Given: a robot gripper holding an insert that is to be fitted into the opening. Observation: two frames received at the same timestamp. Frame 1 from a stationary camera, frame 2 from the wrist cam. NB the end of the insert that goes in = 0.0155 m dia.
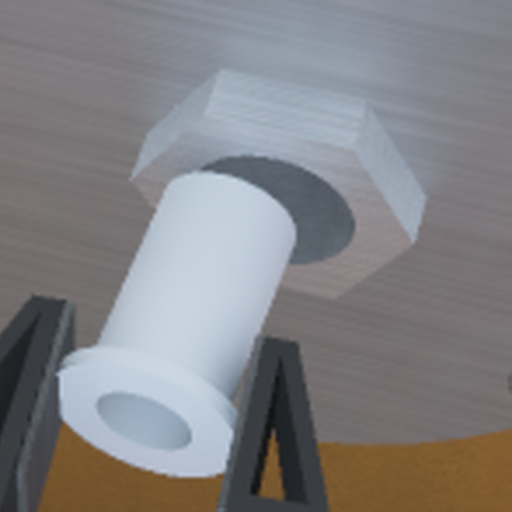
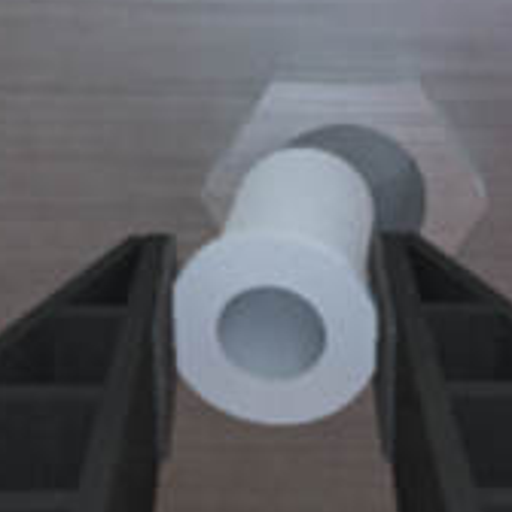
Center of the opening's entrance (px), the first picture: (271, 211)
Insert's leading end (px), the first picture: (229, 217)
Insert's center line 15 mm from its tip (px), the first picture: (184, 326)
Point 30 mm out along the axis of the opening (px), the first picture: (201, 436)
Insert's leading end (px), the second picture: (304, 211)
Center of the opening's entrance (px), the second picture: (343, 202)
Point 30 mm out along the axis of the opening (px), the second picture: (337, 327)
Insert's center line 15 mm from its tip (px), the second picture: (287, 273)
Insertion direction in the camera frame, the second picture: [0.06, -0.45, 0.89]
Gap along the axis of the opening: 2 mm
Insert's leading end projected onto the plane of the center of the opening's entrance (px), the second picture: (305, 204)
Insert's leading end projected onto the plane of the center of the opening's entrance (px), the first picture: (233, 204)
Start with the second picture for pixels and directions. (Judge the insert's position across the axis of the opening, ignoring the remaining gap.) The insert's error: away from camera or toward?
Away from the camera.
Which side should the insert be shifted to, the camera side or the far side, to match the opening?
The camera side, 1 mm.
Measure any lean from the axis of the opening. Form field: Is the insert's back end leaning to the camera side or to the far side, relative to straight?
The back end leans 2° to the far side.
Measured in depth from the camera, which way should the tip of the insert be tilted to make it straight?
Away from the camera
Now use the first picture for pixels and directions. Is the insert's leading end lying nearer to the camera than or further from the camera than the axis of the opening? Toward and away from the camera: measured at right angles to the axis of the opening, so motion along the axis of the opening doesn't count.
Further
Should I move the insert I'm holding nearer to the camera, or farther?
I should move it nearer.
